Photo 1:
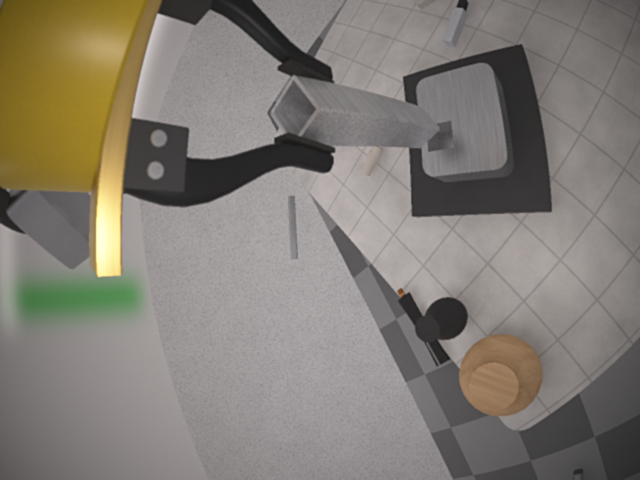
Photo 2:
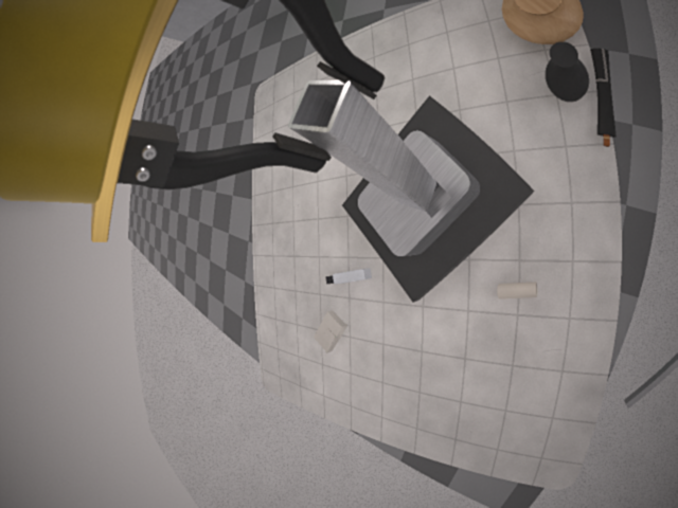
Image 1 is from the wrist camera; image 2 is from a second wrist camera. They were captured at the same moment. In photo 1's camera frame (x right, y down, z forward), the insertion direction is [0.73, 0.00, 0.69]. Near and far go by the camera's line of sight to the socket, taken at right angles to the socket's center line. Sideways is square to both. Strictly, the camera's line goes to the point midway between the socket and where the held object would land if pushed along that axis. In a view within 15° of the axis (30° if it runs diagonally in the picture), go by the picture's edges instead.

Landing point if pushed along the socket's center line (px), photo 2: [435, 197]
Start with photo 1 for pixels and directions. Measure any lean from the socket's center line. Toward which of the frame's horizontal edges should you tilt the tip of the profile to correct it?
Toward the bottom edge
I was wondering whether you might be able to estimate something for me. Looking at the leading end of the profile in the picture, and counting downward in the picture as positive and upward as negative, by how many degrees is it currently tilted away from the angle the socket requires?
-9°
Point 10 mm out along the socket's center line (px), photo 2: [426, 196]
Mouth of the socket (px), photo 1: [439, 136]
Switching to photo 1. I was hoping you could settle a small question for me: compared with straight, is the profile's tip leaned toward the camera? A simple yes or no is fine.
No
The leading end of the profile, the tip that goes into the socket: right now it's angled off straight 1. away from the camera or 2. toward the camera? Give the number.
1
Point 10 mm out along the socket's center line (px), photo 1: [433, 132]
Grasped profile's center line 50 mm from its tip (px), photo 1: [378, 120]
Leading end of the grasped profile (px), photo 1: [420, 127]
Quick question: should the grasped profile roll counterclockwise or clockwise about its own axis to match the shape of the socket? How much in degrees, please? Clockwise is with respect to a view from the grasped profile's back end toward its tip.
Clockwise, 30°
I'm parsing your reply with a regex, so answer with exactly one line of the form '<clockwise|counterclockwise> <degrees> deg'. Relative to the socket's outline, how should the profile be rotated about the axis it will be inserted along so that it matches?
clockwise 30 deg
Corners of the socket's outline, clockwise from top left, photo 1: [426, 125], [451, 120], [454, 147], [428, 152]
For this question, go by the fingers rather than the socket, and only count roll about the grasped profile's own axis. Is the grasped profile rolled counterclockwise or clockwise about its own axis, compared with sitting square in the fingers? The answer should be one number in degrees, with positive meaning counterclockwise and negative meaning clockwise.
30
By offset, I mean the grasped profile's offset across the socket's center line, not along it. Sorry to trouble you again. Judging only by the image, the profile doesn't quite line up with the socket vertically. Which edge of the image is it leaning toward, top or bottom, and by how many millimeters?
Bottom, 2.4 mm
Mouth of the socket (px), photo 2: [432, 197]
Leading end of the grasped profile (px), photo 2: [417, 192]
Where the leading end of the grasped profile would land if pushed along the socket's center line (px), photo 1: [438, 139]
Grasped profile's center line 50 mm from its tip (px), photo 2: [385, 162]
